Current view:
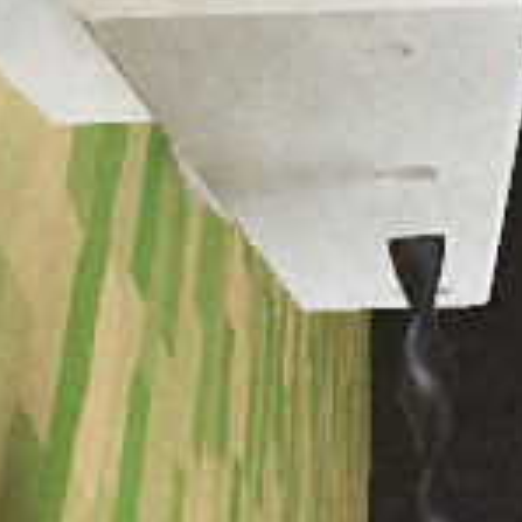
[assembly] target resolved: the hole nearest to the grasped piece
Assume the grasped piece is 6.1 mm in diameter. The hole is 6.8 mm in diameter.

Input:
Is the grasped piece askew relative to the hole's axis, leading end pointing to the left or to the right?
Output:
left
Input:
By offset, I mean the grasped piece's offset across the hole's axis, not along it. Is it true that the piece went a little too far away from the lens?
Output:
No
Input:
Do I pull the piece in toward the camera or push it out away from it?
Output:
Push it out away from the camera, 3.5 mm.
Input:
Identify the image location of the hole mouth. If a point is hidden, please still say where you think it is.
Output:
(406, 175)
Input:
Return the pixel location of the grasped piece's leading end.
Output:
(416, 238)
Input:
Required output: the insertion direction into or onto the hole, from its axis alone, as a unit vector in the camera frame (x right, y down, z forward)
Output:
[-0.03, -0.99, 0.14]
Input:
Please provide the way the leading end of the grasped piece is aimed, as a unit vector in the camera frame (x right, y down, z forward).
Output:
[-0.09, -0.98, 0.15]
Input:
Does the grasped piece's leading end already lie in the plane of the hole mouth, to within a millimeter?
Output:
no
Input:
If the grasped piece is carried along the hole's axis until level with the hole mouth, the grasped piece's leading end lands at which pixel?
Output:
(414, 165)
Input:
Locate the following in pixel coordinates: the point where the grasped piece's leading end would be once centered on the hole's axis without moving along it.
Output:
(408, 246)
